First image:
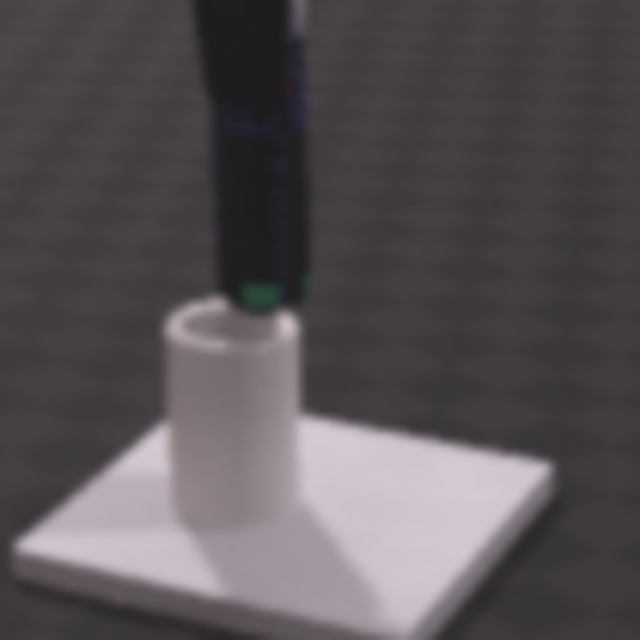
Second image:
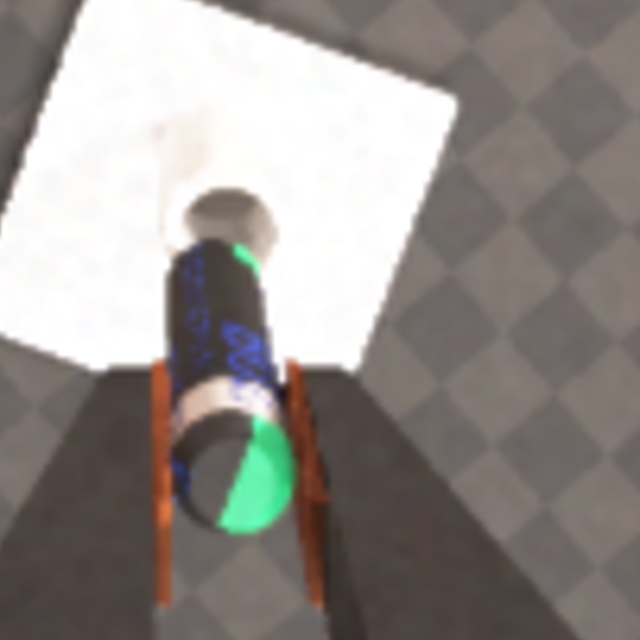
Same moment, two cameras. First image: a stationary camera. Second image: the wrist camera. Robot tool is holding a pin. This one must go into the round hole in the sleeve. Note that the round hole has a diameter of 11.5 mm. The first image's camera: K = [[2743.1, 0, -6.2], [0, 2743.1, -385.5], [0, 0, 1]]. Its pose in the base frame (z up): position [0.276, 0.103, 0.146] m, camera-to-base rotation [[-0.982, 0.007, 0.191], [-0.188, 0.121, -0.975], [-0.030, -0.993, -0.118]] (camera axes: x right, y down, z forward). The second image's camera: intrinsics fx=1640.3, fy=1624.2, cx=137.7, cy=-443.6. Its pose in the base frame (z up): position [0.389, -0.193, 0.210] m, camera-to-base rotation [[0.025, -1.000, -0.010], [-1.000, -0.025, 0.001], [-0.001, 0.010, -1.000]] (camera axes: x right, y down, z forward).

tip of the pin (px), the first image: (264, 304)
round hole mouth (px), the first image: (231, 324)
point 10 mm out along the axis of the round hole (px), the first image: (230, 241)
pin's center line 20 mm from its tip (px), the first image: (259, 137)
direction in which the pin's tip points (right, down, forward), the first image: [0.04, 0.99, 0.12]
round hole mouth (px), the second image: (227, 234)
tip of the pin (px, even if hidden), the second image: (211, 282)
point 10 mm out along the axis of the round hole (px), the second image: (232, 274)
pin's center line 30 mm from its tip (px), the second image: (226, 425)
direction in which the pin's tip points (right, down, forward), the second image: [0.00, 0.00, 1.00]
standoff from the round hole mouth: 3 mm
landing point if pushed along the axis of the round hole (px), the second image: (210, 269)
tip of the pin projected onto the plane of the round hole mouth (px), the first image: (264, 331)

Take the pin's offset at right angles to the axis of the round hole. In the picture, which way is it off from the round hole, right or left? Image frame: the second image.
left

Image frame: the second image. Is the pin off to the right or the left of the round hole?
It's off to the left.

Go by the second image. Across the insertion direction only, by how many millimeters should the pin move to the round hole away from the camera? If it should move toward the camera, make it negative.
-4 mm
